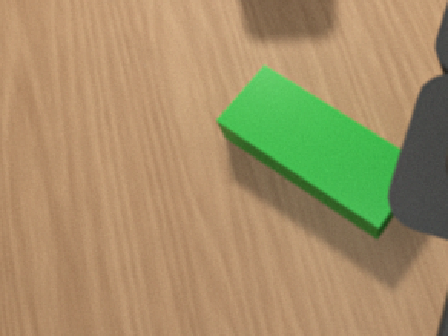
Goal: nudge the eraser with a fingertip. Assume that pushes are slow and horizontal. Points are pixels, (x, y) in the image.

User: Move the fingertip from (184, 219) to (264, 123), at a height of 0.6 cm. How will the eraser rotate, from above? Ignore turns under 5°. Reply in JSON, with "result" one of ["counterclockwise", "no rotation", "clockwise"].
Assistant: {"result": "clockwise"}
